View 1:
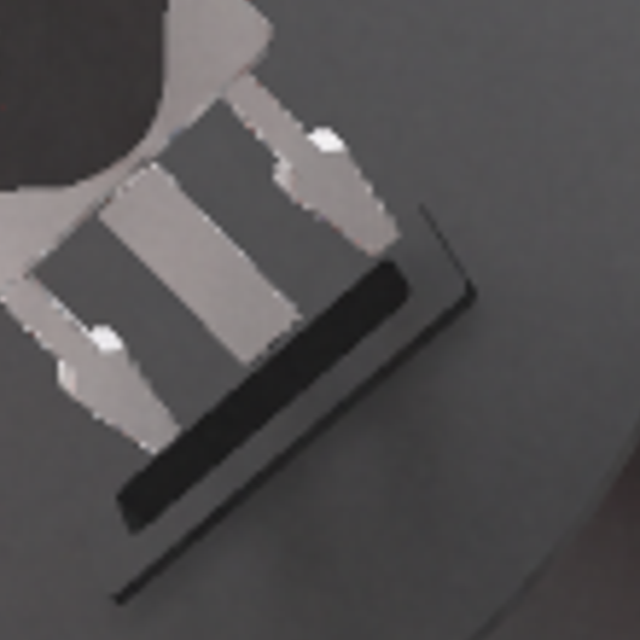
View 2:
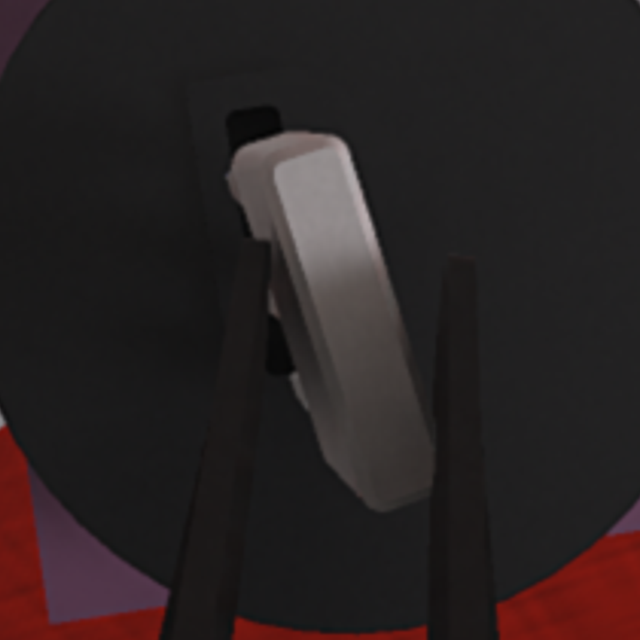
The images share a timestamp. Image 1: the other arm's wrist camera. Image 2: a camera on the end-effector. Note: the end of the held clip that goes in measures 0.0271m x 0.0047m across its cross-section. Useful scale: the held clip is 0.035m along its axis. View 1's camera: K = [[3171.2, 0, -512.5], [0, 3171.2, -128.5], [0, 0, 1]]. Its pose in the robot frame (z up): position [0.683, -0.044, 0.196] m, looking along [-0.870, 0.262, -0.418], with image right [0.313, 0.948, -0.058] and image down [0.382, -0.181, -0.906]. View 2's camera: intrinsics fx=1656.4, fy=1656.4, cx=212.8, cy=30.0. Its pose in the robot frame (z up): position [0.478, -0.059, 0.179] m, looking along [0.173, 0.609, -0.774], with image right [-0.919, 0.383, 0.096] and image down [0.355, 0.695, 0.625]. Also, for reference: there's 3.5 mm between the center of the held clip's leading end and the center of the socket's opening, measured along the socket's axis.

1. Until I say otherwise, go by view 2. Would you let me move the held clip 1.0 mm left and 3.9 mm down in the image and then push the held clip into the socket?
Not yet. That move goes the wrong way. Tilt the held clip's back end 9° left and 3° up in the image, pivoting on its leading end. Turn it 9° clockwise, as seen from its back end. Shift the held clip 1.0 mm left and 3.9 mm up in the image. Then slide it straight in.

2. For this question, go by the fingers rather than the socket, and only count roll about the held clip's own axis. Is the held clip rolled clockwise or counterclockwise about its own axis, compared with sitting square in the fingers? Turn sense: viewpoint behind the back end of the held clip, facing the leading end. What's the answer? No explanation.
Counterclockwise

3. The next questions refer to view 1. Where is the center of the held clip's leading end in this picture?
[267, 333]

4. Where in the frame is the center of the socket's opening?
[260, 397]

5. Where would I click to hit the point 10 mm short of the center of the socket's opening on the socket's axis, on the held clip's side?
[170, 323]

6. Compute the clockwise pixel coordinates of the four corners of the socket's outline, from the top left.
[113, 493], [389, 252], [415, 295], [131, 540]

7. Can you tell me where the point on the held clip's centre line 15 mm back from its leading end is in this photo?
[135, 197]

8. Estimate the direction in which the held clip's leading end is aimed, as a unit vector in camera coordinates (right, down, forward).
[0.69, 0.69, 0.20]

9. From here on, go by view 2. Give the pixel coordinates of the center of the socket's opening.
[272, 239]

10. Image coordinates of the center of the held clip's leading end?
[283, 278]

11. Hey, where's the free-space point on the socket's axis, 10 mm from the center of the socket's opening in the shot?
[274, 243]

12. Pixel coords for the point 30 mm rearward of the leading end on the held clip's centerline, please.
[343, 315]

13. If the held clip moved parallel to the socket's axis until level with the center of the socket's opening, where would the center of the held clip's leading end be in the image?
[282, 276]

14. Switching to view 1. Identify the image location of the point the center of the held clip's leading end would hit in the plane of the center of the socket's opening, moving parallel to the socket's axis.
[298, 359]

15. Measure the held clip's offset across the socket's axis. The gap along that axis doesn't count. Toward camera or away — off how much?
0.6 mm toward the camera.

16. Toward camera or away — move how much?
0.6 mm away from the camera.
